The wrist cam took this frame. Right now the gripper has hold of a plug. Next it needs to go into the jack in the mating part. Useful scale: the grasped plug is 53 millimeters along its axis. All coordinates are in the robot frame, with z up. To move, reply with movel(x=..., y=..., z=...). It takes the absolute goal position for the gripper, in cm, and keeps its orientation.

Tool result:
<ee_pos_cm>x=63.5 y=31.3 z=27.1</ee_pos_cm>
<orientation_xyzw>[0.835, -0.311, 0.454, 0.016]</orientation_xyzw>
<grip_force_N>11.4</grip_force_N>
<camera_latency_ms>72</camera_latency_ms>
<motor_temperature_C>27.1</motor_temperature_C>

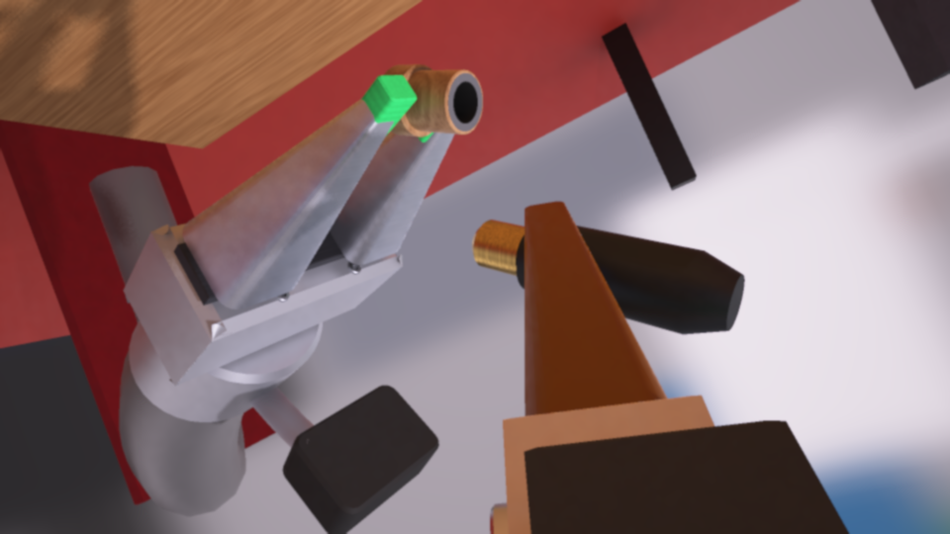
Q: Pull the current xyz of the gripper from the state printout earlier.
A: x=63.5 y=31.3 z=27.1

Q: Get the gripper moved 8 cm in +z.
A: movel(x=63.5, y=31.3, z=35.1)
